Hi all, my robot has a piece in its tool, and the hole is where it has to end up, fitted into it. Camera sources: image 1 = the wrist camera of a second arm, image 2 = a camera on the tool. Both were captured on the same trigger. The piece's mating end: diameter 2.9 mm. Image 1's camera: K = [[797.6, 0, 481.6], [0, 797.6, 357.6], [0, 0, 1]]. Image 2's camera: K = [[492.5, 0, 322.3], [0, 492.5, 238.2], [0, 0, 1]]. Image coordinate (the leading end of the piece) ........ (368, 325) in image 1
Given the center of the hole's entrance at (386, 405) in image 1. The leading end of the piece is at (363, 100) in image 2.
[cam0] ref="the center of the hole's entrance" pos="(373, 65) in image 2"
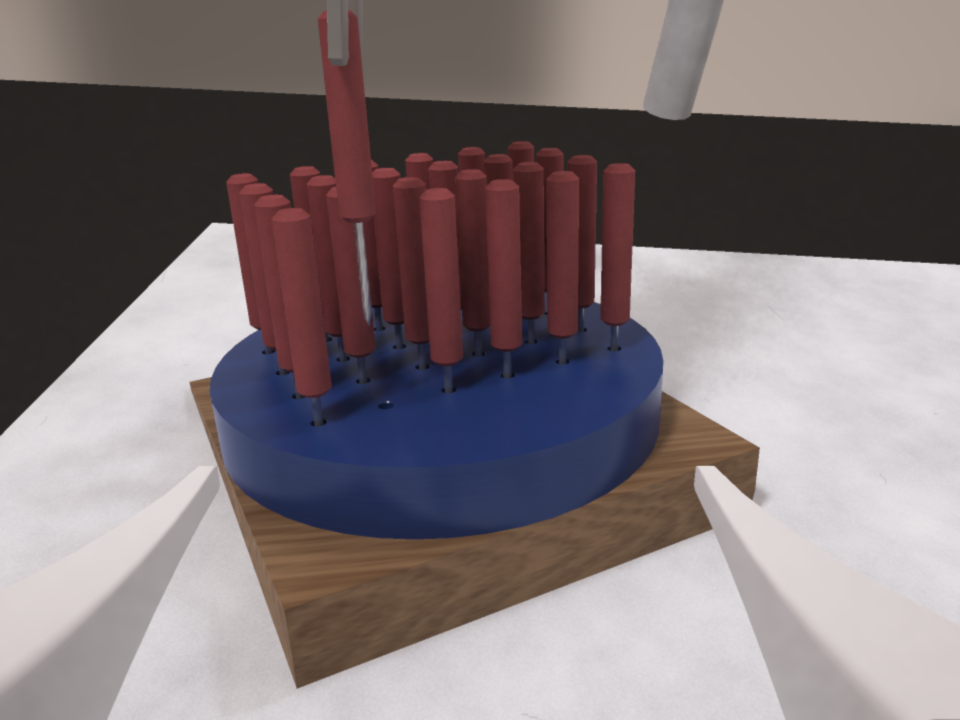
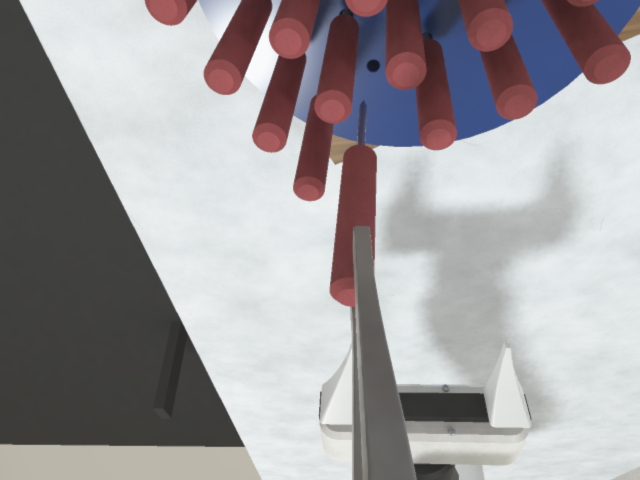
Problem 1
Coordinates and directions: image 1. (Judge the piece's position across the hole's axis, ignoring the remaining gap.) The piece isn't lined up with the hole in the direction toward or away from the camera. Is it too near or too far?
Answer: Too far
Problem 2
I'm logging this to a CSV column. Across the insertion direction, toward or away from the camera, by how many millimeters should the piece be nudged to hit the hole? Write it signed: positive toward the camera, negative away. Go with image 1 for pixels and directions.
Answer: 1
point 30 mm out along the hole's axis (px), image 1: (378, 324)
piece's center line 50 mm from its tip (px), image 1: (353, 174)
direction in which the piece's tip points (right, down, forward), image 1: [0.04, 0.92, 0.39]
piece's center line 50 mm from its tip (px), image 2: (358, 182)
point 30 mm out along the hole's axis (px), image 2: (371, 102)
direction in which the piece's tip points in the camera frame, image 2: [0.09, -0.71, 0.70]
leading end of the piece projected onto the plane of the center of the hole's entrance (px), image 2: (365, 65)
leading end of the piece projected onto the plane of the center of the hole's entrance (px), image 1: (377, 405)
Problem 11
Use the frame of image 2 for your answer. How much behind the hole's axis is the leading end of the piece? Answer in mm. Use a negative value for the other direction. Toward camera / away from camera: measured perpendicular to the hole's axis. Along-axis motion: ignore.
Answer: 0
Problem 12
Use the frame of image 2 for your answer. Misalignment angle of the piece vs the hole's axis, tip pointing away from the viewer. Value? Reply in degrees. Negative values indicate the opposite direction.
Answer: 0
